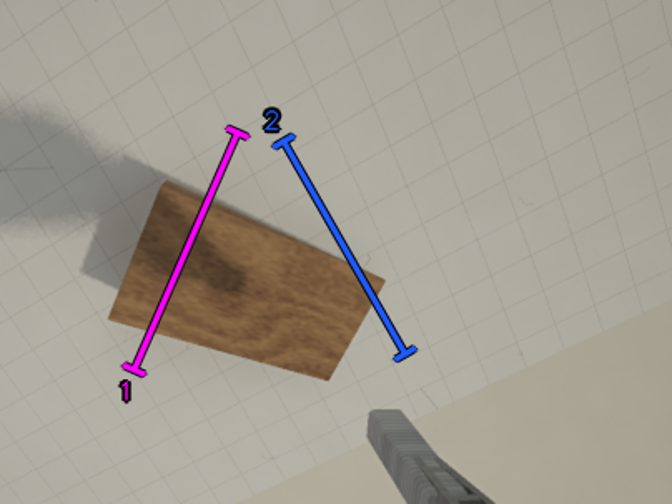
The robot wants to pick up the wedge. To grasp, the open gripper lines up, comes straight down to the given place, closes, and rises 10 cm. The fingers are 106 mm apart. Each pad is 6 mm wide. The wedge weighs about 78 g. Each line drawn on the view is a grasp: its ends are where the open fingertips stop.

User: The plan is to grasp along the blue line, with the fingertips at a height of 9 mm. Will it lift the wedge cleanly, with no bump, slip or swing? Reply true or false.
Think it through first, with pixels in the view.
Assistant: Open fingertips: [283, 141] and [405, 353]
Way in: clear.
The fingers overlap it by 2 mm from their tips.
They meet a corner or a slope.
That's too steep for friction to hold.
Answer: false
